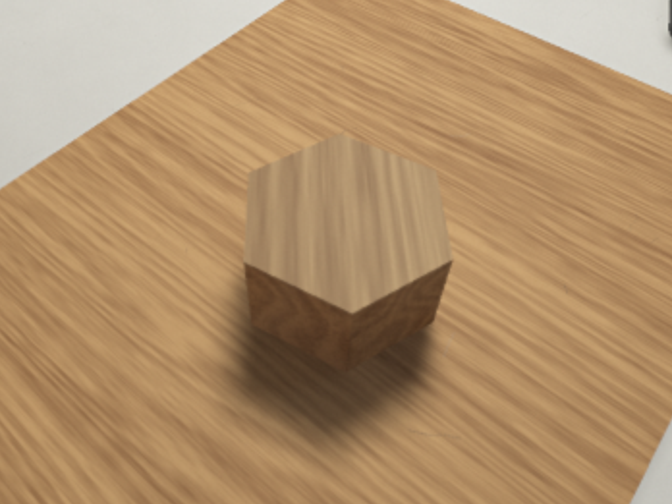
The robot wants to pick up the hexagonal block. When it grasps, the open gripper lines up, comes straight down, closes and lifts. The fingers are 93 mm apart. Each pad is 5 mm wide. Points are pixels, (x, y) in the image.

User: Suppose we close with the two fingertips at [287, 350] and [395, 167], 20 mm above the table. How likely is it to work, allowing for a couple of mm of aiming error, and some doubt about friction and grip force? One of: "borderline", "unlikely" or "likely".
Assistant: likely
